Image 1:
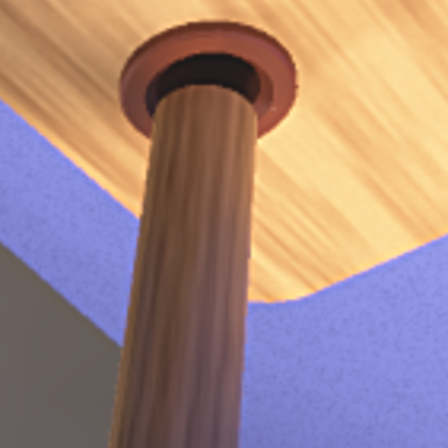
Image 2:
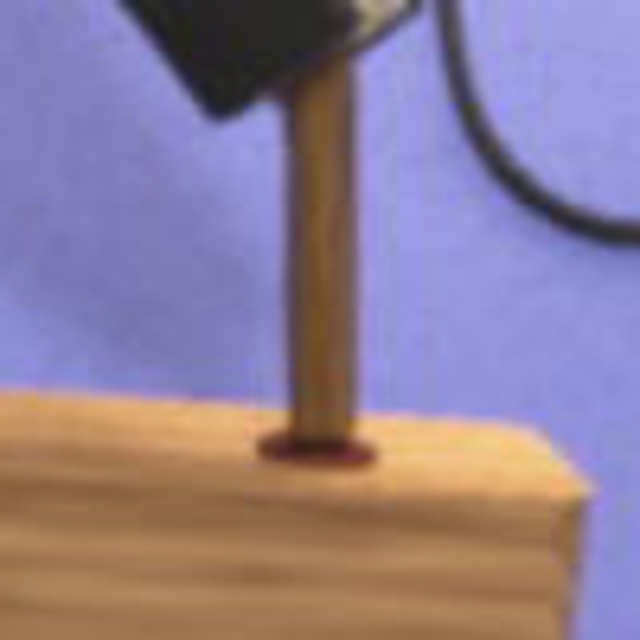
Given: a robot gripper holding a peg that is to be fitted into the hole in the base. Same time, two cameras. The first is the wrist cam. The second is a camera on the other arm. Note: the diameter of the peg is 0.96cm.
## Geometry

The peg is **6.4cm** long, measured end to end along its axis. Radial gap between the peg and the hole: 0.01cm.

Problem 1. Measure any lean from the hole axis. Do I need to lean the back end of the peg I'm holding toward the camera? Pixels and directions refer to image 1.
No.

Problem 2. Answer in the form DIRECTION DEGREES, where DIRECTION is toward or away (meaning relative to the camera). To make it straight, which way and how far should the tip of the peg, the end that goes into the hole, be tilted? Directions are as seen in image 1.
toward 3.0

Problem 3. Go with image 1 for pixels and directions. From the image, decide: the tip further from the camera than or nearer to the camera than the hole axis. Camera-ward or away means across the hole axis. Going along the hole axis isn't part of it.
Further

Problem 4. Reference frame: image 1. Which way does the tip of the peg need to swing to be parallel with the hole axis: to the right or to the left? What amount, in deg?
6.9° left

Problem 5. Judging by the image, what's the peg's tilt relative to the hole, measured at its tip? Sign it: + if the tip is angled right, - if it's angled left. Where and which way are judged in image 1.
6.9°
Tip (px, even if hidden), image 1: (206, 117)
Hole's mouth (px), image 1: (209, 96)
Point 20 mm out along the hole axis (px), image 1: (222, 275)
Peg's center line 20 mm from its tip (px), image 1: (189, 293)
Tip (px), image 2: (322, 430)
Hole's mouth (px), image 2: (317, 442)
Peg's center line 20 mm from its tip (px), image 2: (321, 283)
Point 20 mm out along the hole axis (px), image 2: (331, 295)
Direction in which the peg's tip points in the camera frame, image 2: [0.02, 0.98, 0.19]
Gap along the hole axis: 1.9 mm
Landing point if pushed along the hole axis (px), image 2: (321, 443)
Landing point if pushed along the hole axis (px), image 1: (205, 102)
